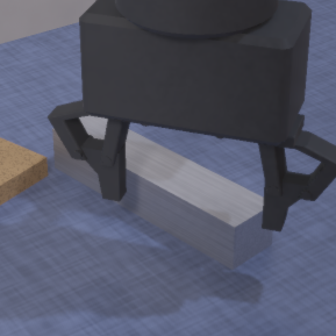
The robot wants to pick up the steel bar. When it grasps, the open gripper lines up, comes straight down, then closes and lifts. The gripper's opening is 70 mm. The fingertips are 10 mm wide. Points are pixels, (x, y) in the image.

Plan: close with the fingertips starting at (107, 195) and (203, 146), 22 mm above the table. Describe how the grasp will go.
It's held firmly, and lifts cleanly.
